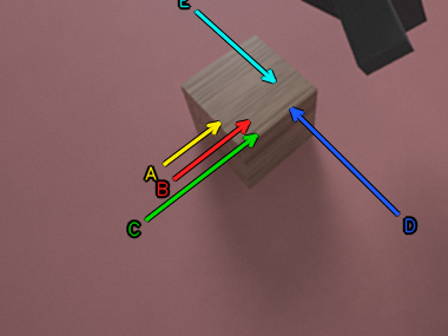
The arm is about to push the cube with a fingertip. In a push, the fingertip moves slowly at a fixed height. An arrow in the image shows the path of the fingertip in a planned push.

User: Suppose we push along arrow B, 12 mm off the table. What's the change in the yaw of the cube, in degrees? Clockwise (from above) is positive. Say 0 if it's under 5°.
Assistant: 0
